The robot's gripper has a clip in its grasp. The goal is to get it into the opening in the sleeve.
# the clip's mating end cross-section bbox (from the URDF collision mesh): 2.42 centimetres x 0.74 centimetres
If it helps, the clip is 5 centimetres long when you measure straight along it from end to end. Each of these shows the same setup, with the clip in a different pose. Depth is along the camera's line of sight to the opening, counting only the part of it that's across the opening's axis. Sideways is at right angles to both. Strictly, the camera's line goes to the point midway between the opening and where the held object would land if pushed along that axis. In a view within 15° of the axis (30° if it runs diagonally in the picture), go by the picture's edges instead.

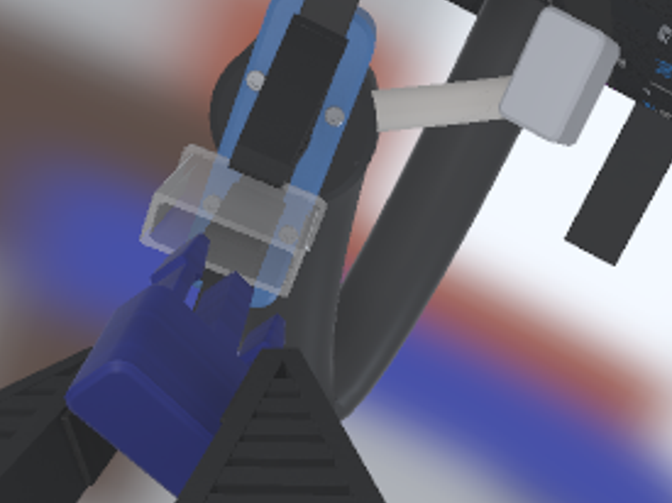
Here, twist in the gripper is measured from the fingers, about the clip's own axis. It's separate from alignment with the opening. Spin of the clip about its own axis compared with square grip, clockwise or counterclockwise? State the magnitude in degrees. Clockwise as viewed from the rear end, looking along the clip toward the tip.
counterclockwise, 32°

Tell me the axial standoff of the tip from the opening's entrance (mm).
7.0 mm

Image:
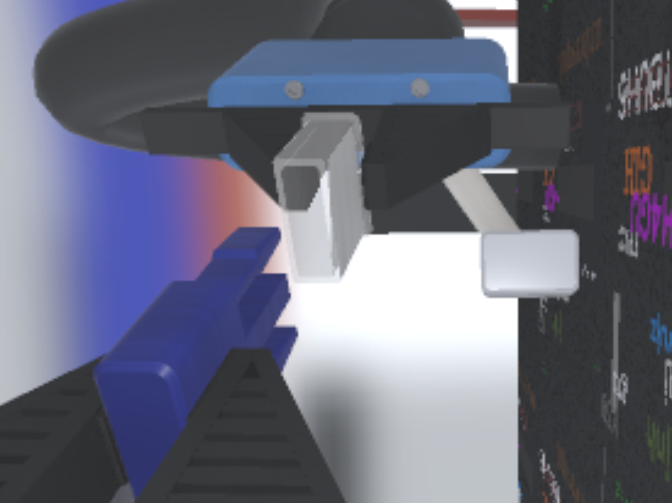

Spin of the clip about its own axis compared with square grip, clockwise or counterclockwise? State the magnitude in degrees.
0°

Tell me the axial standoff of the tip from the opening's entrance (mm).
28.0 mm

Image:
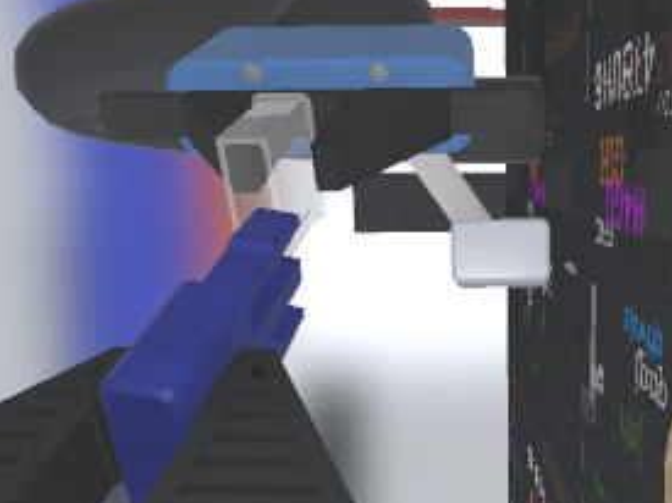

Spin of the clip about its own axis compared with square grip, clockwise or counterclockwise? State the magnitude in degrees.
clockwise, 8°

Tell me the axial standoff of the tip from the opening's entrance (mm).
29.5 mm

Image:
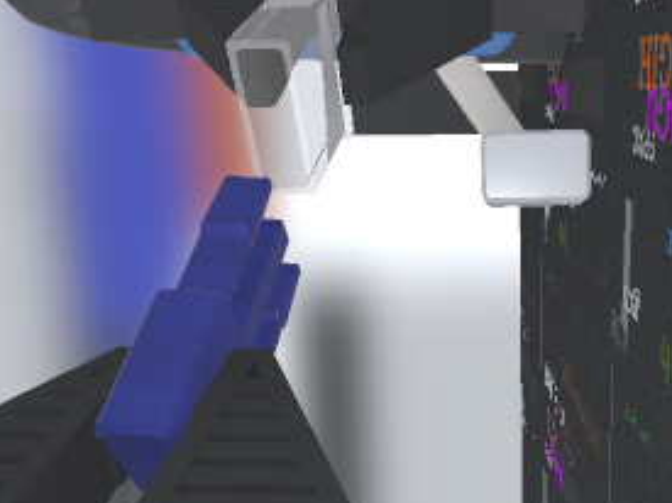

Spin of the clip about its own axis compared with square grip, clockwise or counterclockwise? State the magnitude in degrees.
0°

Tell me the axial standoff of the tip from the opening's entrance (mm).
13.1 mm

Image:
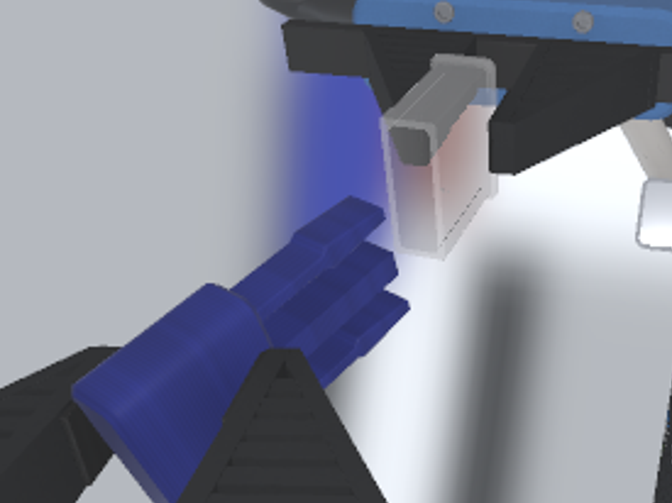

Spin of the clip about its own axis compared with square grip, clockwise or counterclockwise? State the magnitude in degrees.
counterclockwise, 6°

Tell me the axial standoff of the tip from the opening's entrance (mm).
19.5 mm

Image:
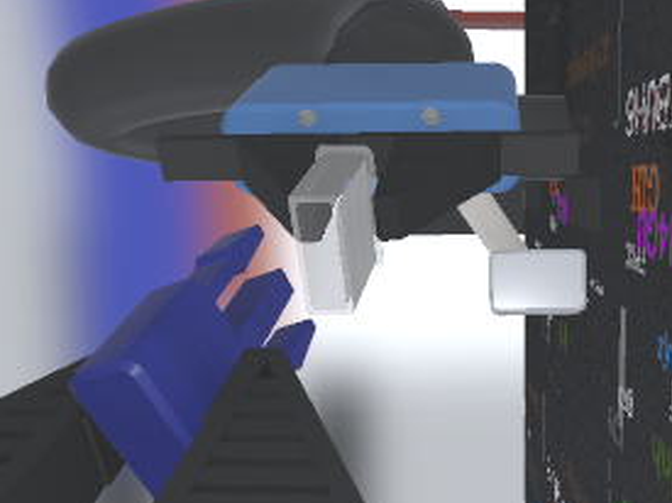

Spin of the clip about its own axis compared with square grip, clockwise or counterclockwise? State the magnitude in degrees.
counterclockwise, 19°

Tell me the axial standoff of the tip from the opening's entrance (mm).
27.1 mm
